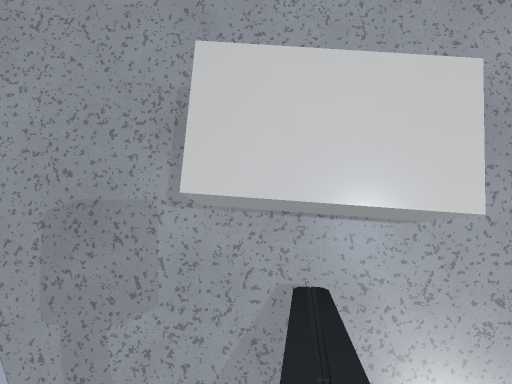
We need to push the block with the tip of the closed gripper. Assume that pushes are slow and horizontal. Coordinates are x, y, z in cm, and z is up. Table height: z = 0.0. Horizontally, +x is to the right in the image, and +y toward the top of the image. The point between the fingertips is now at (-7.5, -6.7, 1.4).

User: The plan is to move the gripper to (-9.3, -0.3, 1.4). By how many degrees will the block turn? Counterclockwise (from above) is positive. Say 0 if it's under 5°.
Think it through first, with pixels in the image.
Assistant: The push goes from (309, 291) to (264, 136).
In the image, it goes mostly up.
The center of mass is at (322, 141). Projected to the push's height, it's at (319, 147).
The push's line passes left of the center of mass.
Pushing up, left of the center of mass, turns it clockwise.
Answer: -30

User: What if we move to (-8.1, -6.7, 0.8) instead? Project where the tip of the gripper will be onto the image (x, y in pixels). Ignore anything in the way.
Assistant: (294, 289)
